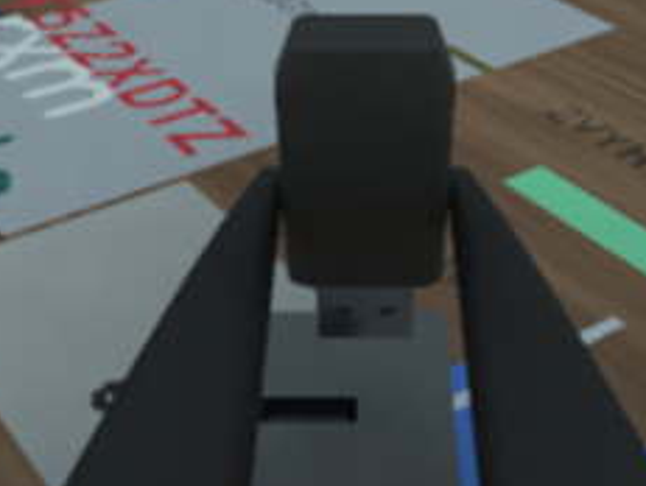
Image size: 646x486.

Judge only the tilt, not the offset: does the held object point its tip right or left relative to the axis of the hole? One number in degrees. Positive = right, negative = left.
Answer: +1
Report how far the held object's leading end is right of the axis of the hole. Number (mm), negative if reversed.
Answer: +7.4
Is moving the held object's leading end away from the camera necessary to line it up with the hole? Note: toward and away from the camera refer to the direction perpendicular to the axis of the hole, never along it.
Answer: No
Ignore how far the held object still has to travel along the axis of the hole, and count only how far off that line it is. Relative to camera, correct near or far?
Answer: Near
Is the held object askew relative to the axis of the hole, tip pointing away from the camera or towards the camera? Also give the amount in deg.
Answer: Away, 16°
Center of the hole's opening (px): (308, 409)
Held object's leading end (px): (365, 324)
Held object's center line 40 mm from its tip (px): (364, 94)
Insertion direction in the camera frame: [0.00, 0.86, 0.51]
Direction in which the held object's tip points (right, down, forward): [0.00, 0.69, 0.73]
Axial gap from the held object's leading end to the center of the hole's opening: 8.1 mm
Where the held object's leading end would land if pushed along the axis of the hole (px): (365, 373)
